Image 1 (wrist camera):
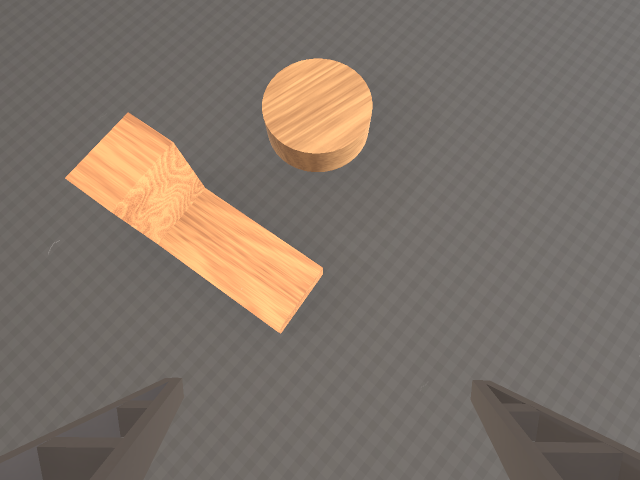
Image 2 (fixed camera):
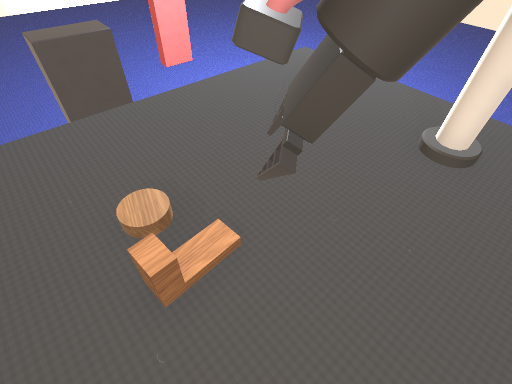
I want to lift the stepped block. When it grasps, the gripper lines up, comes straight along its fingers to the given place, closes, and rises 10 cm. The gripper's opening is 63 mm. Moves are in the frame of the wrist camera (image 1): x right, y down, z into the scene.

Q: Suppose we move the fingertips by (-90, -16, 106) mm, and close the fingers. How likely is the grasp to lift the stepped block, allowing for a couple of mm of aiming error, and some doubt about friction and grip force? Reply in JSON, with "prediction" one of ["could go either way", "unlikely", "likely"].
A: {"prediction": "unlikely"}

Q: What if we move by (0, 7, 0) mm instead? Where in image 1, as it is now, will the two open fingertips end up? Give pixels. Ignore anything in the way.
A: (183, 418) and (471, 421)

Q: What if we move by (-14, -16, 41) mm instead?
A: (183, 291) and (378, 292)
